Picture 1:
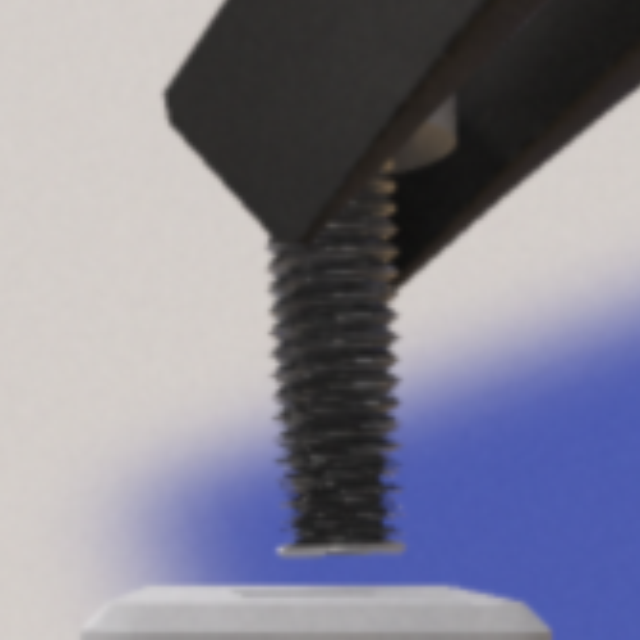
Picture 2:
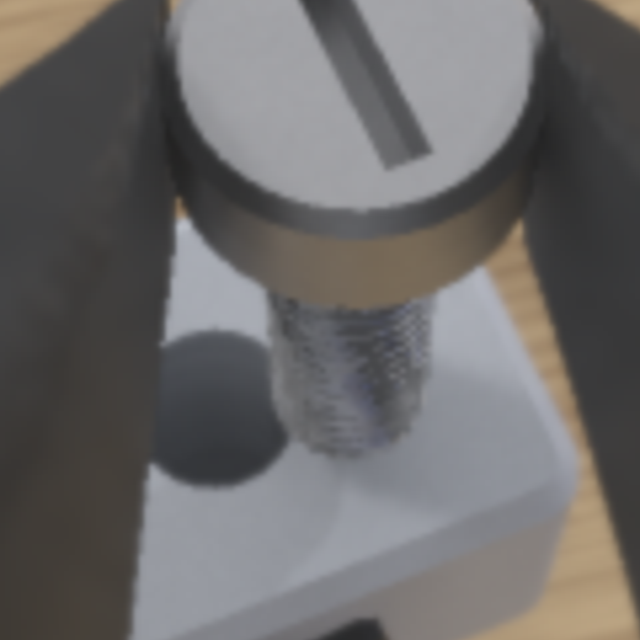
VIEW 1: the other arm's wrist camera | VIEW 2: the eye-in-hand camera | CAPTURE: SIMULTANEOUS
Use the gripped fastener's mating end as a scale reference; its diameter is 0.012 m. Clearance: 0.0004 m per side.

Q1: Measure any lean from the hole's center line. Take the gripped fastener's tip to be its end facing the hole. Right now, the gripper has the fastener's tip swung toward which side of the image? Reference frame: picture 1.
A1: Right
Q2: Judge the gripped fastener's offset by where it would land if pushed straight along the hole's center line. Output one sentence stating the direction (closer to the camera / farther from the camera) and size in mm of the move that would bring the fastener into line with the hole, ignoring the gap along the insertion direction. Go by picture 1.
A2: Move it 9.7 mm closer to the camera.
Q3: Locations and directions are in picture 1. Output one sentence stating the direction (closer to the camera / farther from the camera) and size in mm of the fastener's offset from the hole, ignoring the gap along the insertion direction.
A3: The fastener is 9.7 mm farther from the camera.
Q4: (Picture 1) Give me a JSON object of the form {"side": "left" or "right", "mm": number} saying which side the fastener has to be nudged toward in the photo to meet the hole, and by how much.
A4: {"side": "left", "mm": 3.2}
